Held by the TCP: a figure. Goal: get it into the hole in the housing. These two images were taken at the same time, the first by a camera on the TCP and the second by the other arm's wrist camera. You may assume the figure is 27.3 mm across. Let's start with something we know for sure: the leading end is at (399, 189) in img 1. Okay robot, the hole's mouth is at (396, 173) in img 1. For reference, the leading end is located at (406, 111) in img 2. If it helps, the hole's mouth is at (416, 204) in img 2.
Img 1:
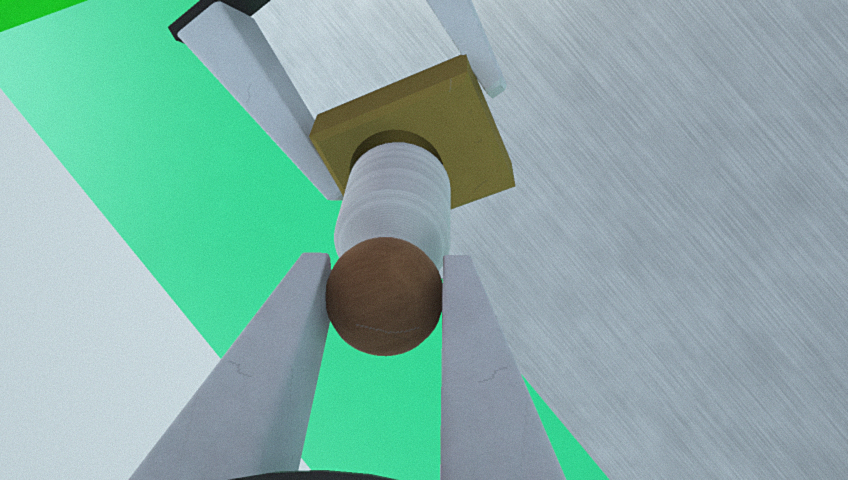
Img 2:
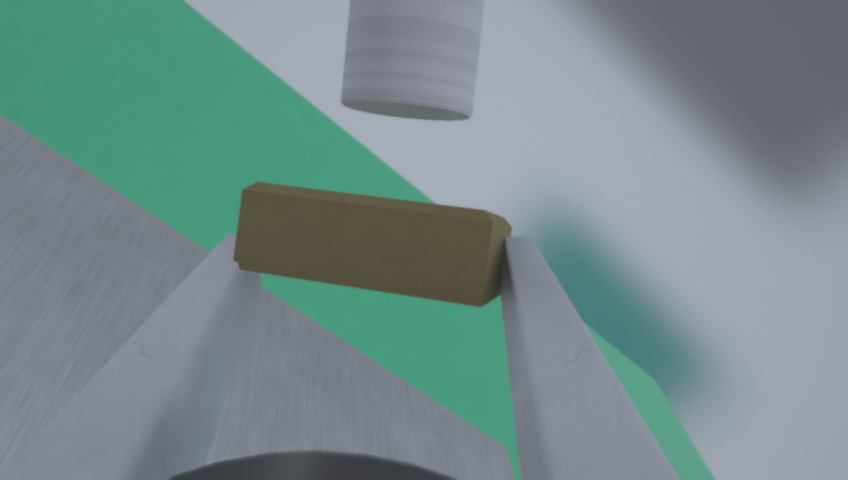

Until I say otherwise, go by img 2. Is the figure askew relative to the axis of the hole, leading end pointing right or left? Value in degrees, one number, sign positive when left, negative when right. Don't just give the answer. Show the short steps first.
Leading end at (406, 111)
20 mm back along its center line: (416, 13)
If it were straight, that would be at (419, 15)
The difference has a component of 3.0 px left
At about 4.87 px/mm, that's 3.0 / 4.87 = 0.6 mm
Its tail end leans asin(0.6 / 20) = 2° that way, so its leading end points right
Final answer: -2
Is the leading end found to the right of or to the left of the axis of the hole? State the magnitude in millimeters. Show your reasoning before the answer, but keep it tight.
Leading end at (406, 111), hole at (416, 204)
Gap along the axis ≈ 18.6 mm
Pushed straight in, it lands at (394, 201)
Its miss has a component of 22.3 px left
Scale that way ≈ 4.77 px/mm
Offset = 22.3 / 4.77 = 4.7 mm
Final answer: 4.7 mm left
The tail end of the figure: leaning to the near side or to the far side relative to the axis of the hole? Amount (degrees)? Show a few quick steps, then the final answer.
Leading end at (406, 111)
20 mm back along its center line: (416, 13)
If it were straight, that would be at (419, 15)
The difference has a component of 1.3 px to the near side
At about 1.44 px/mm, that's 1.3 / 1.44 = 0.9 mm
Its tail end leans asin(0.9 / 20) = 3° that way, so its leading end points to the far side
Final answer: 3° to the near side
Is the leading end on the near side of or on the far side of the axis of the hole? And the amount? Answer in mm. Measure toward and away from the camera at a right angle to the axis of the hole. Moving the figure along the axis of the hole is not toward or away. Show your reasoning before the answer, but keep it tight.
Img 2: leading end at (406, 111), hole at (416, 204)
Img 1: leading end at (399, 189), hole at (396, 173)
Let g be the gap along the axis, d the offset away from img 2's camera, and s the offset to the right in img 2
s ≈ -4.7 mm
In img 2 it looks 18.7 mm out along the axis: 1.0 g - 0.03 d = 18.7
In img 1 it looks 1.2 mm across the axis (right is positive): 0.71 d - 0.71 s = 1.2
Solving: g = 18.6 mm, d = -3.0 mm
Final answer: 3.0 mm to the near side
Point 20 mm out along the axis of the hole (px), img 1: (392, 208)
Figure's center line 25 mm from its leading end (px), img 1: (392, 236)
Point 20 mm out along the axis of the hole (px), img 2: (429, 110)
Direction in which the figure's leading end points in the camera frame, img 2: [-0.10, 0.99, 0.07]
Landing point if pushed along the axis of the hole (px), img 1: (402, 157)
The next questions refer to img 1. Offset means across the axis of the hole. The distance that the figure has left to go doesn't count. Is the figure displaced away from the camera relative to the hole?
No
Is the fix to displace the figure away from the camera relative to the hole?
Yes
